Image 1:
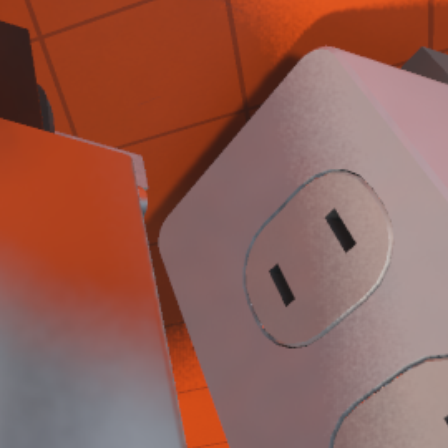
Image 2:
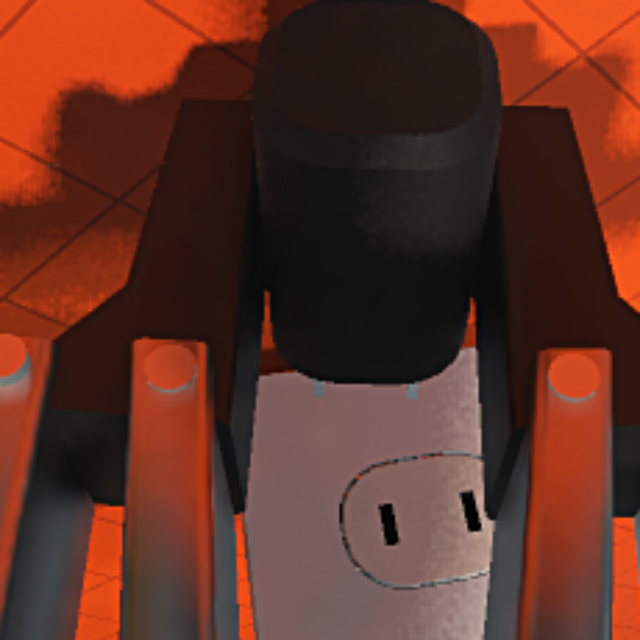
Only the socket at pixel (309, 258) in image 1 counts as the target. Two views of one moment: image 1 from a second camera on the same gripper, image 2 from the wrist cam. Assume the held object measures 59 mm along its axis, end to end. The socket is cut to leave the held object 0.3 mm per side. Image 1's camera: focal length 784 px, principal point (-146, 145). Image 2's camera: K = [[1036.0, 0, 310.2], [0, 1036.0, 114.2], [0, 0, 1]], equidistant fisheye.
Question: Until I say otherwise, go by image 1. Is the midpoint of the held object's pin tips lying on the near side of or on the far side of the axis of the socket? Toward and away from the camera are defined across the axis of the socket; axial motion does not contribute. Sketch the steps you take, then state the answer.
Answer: Image 1: tip at (121, 197), socket at (309, 258)
Image 2: tip at (365, 380), socket at (430, 518)
Let g be the gap along the axis, d the offset away from image 1's camera, and s the offset downward in image 1
s ≈ -1.6 mm
In image 1 it looks 27.3 mm out along the axis: 0.75 g + 0.66 d + 0.01 s = 27.3
In image 2 it looks -12.4 mm across the axis (right is positive): -0.86 d - 0.51 s = -12.4
Solving: g = 22.9 mm, d = 15.4 mm
Final answer: Far side
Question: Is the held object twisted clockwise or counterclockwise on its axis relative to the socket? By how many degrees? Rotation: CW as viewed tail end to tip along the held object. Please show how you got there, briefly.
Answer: Across its tip, its midline runs from (118, 181) to (123, 213)
Matched to the socket, that would run from (116, 183) to (125, 211)
So it's rolled about 10° clockwise
Final answer: Clockwise, 10°
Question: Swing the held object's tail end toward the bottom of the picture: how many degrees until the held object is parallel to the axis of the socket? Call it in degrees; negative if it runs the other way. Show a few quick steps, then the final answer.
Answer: Tip at (121, 197)
10 mm back along its center line: (65, 181)
If it were straight, that would be at (64, 182)
The difference has a component of 0.3 px toward the top of the picture
At about 6.34 px/mm, that's 0.3 / 6.34 = 0.0 mm
Its tail end leans asin(0.0 / 10) = 0° that way
Final answer: 0
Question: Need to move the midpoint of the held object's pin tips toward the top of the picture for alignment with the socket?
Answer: No
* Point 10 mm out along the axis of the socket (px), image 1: (251, 242)
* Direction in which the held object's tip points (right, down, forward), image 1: [0.95, 0.25, 0.19]
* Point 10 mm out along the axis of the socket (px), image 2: (435, 491)
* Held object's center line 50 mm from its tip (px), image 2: (375, 129)
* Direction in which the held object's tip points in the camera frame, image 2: [0.02, 0.71, 0.71]
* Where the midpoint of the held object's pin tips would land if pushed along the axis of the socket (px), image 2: (362, 452)
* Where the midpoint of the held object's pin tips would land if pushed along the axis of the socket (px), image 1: (243, 230)
